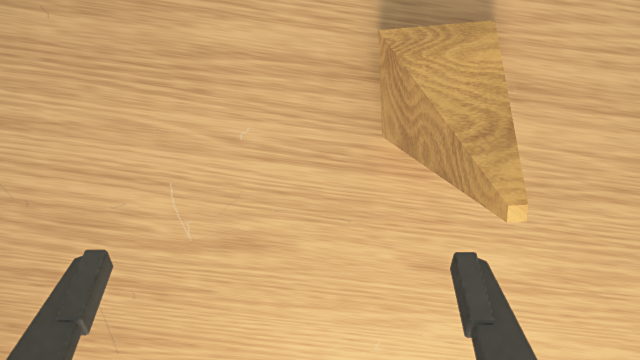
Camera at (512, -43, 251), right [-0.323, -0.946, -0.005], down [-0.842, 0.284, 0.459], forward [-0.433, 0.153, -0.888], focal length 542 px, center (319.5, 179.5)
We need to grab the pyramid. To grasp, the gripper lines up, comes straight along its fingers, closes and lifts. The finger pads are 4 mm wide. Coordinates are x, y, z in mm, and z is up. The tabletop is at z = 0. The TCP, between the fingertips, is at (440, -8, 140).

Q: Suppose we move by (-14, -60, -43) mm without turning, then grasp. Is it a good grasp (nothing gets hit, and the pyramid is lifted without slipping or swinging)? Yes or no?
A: Yes

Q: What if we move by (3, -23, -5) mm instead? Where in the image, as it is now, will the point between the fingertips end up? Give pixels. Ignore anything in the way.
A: (365, 212)

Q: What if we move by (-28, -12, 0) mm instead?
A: (359, 329)

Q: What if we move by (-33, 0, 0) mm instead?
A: (323, 353)

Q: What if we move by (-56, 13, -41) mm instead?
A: (310, 320)

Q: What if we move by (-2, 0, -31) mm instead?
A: (290, 203)

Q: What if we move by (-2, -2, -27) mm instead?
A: (295, 208)

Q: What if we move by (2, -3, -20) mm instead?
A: (292, 208)
